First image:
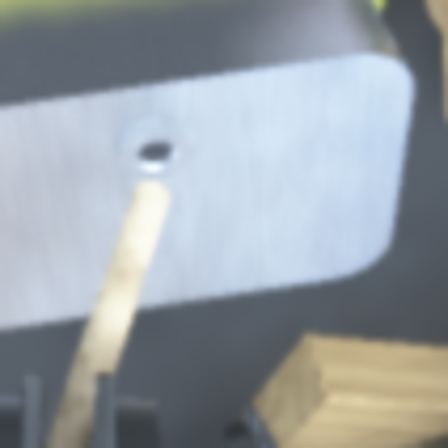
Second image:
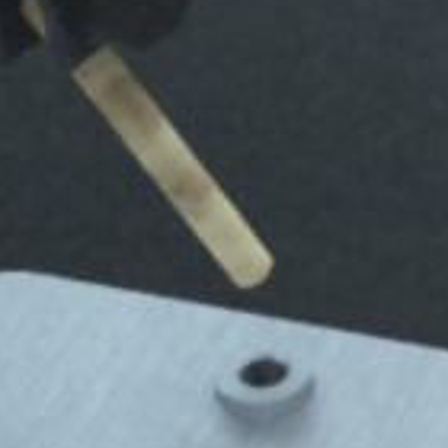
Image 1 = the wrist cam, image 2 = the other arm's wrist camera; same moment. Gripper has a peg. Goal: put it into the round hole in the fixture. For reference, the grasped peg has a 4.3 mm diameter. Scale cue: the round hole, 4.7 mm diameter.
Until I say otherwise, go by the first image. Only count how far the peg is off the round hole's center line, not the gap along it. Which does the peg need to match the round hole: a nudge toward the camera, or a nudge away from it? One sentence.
It needs a nudge away from the camera.
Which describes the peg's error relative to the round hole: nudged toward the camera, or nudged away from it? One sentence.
It's nudged toward the camera.
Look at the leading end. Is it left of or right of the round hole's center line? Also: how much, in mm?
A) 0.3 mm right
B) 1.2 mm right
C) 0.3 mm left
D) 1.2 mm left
D
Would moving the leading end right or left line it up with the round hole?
Right
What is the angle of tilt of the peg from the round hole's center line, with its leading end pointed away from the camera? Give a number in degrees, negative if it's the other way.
-6
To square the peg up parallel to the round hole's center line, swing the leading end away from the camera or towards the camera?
Away
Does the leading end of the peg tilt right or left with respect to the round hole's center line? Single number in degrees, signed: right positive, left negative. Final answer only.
27
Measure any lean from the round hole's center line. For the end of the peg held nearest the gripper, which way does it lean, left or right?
left
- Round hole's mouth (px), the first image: (156, 155)
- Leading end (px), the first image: (153, 187)
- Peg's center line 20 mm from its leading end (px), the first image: (103, 338)
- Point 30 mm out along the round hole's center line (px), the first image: (201, 363)
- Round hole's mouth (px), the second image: (263, 369)
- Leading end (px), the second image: (257, 276)
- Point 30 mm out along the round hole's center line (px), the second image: (230, 114)
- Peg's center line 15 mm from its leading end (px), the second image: (171, 164)
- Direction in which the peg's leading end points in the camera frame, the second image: [0.48, 0.70, 0.52]
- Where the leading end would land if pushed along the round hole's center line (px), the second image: (265, 341)
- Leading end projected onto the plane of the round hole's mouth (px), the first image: (143, 135)
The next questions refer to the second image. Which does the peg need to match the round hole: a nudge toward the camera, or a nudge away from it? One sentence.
It needs a nudge toward the camera.
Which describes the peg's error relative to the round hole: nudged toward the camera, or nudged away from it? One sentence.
It's nudged away from the camera.
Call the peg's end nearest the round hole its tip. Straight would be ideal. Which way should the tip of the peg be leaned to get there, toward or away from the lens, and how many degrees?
Away from the lens, 6°
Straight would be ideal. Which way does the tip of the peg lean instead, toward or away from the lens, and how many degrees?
Toward the lens, 6°
